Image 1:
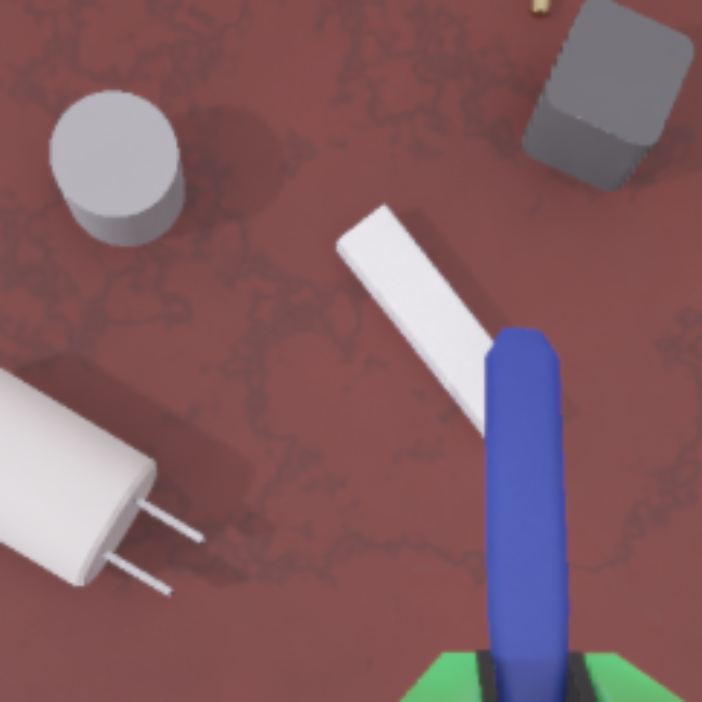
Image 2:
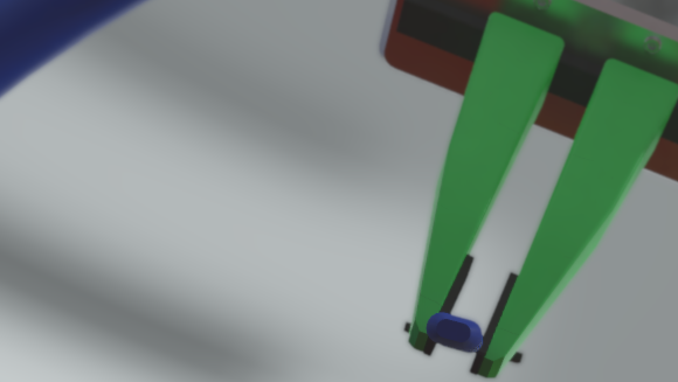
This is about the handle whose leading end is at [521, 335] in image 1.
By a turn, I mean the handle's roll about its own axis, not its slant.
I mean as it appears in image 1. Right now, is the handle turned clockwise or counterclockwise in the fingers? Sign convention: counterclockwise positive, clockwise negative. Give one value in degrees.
-6.9
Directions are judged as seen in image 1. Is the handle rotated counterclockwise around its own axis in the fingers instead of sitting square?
No
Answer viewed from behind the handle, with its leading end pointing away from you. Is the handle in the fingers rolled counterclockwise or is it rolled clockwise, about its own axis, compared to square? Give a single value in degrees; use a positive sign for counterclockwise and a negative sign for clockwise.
-6.9
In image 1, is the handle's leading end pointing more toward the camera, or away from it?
Away
